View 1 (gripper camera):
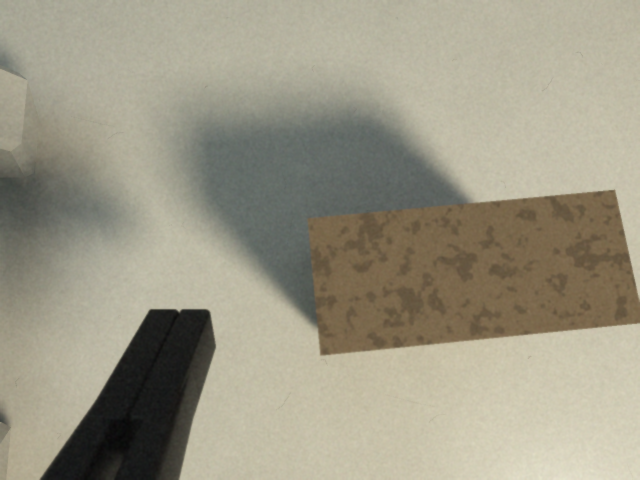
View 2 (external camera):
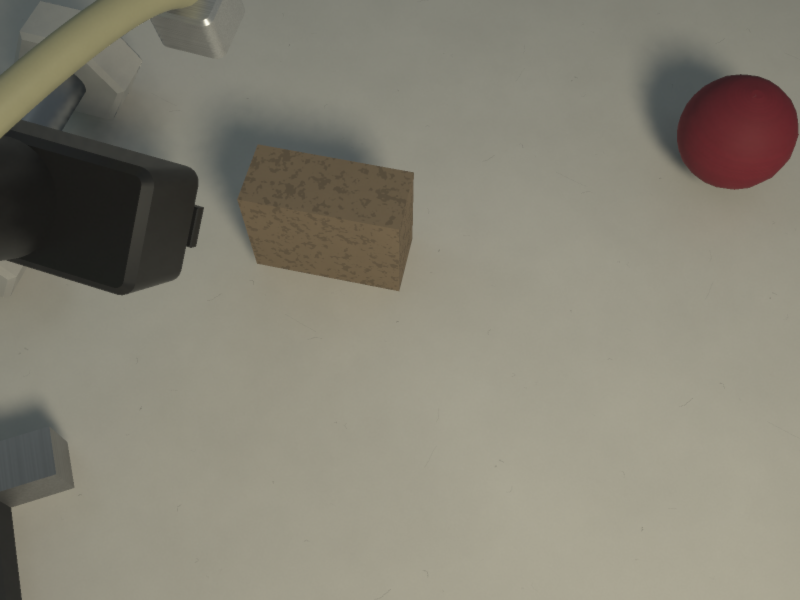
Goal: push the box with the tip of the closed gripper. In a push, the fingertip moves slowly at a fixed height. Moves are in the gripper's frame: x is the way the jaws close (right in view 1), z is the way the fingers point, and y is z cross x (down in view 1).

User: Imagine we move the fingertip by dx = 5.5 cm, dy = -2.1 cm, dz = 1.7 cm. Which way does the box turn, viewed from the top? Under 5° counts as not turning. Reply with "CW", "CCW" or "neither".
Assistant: CW

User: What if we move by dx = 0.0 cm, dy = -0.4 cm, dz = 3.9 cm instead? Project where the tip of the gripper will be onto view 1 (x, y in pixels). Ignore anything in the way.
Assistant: (214, 248)

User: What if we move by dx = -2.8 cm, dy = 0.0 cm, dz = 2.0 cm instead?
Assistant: (118, 285)

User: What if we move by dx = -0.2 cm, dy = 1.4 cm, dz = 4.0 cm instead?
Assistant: (216, 284)

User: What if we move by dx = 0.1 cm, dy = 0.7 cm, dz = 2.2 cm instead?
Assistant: (209, 299)

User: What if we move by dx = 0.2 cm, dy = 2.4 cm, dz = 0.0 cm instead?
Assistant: (204, 386)
